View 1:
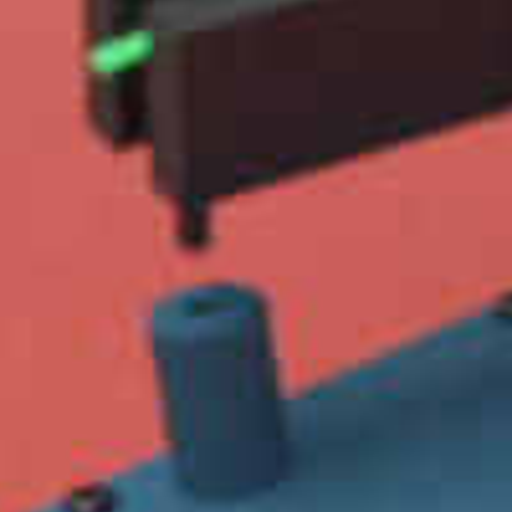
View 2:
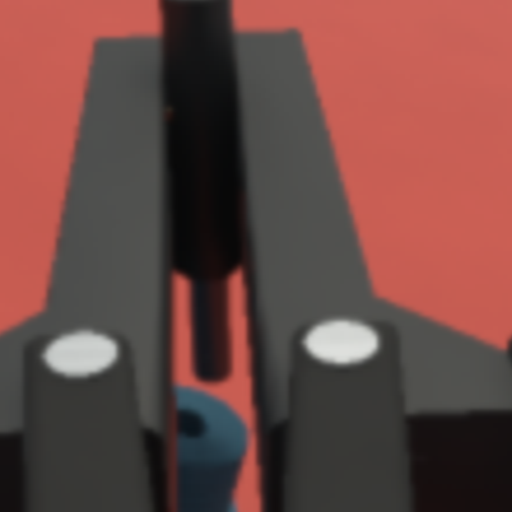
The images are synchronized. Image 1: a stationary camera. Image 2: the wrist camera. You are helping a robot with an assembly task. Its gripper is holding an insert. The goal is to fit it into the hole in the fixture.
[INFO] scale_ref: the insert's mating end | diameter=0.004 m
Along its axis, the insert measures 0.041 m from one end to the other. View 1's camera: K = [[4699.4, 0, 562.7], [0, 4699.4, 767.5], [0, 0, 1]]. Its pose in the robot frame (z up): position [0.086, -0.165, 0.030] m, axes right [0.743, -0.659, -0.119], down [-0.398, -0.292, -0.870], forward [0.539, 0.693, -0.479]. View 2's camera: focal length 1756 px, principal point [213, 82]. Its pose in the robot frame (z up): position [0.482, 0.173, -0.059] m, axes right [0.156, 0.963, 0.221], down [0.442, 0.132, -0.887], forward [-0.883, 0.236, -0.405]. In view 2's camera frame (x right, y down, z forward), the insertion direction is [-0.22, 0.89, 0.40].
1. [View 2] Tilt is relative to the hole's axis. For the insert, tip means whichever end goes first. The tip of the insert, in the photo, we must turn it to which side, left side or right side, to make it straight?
left
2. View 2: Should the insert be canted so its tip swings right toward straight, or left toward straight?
Left
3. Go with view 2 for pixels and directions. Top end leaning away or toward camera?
toward
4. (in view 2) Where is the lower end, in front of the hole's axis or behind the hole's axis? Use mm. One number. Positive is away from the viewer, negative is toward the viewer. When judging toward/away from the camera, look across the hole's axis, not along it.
0
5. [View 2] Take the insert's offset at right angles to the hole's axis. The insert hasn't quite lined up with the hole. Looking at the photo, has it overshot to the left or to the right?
It has overshot to the right.
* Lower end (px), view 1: [193, 244]
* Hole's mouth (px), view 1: [205, 305]
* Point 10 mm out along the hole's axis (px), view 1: [190, 217]
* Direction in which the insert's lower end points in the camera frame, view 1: [-0.04, 0.76, 0.65]
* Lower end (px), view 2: [212, 372]
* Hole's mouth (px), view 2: [185, 421]
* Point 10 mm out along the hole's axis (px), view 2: [208, 337]
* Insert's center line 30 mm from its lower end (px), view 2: [200, 94]
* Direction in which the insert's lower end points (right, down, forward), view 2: [0.04, 0.90, 0.43]
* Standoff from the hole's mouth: 7 mm
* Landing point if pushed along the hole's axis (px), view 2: [198, 426]
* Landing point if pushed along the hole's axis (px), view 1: [203, 301]
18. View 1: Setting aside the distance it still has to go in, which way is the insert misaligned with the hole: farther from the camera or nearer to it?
Farther
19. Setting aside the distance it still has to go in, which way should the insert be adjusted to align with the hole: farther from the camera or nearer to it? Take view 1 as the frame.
Nearer
